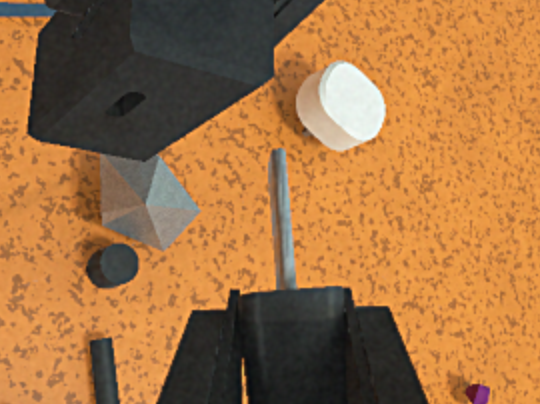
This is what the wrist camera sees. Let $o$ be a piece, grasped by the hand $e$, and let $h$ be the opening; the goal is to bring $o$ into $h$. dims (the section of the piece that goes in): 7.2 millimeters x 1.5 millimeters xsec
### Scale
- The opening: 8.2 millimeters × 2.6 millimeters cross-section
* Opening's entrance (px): [125, 104]
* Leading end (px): [276, 157]
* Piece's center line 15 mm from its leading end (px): [287, 297]
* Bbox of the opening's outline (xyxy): [105, 92, 146, 116]
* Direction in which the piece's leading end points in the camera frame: [-0.09, -0.95, 0.29]
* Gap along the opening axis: 9.5 mm
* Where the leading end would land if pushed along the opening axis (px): [275, 78]
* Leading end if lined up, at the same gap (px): [120, 180]
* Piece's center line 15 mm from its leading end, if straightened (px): [277, 297]

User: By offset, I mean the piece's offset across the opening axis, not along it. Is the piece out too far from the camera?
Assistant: No

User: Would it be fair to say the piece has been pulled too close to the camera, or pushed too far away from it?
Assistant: pulled

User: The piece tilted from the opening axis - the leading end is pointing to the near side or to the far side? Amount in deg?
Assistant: 3° to the near side

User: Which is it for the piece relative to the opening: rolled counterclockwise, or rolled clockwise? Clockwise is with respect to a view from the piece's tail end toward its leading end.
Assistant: Counterclockwise

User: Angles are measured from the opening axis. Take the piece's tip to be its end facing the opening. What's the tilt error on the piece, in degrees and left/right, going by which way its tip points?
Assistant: 4° left

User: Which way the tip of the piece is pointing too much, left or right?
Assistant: It points too much to the left.

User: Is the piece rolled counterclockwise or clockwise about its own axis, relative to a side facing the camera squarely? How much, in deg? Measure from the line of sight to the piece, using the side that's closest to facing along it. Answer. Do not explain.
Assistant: 6° clockwise
